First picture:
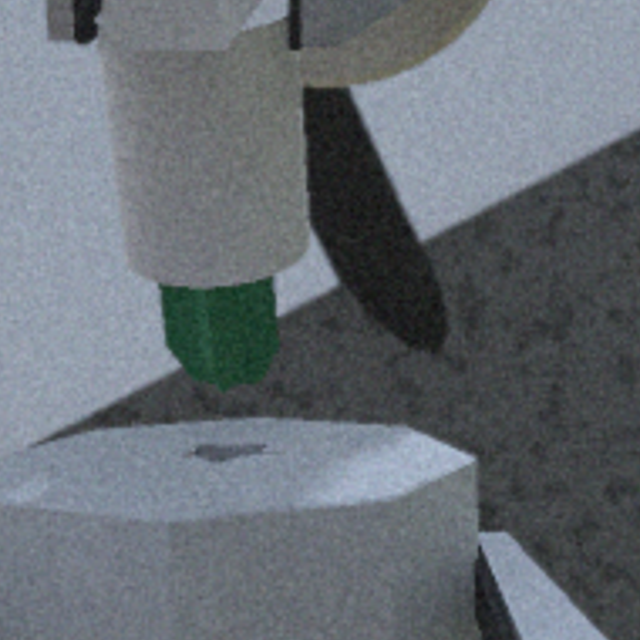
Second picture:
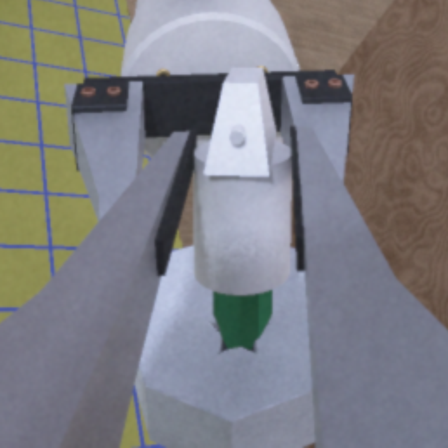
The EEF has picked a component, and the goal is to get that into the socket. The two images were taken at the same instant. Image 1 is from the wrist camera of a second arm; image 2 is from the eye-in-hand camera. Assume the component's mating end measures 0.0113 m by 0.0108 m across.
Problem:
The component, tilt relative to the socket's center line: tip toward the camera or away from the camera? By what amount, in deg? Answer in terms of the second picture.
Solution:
Toward, 21°
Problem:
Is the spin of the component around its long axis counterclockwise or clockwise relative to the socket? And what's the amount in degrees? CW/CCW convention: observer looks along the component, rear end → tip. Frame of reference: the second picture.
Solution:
Clockwise, 3°
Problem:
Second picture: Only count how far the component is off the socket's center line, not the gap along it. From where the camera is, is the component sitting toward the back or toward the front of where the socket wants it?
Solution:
front
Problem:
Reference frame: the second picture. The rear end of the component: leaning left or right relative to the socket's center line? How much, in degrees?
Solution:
0°
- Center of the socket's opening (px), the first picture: (226, 449)
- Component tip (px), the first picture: (229, 376)
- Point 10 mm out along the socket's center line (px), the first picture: (223, 345)
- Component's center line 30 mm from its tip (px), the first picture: (202, 86)
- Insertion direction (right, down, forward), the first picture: [0.03, 1.00, 0.10]
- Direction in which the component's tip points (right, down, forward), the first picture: [0.05, 0.90, 0.44]
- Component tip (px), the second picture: (241, 341)
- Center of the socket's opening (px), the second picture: (238, 330)
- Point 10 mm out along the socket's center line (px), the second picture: (239, 295)
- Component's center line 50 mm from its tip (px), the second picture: (244, 81)
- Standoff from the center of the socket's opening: 6 mm
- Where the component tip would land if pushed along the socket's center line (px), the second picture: (241, 362)
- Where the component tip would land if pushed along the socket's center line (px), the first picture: (231, 436)
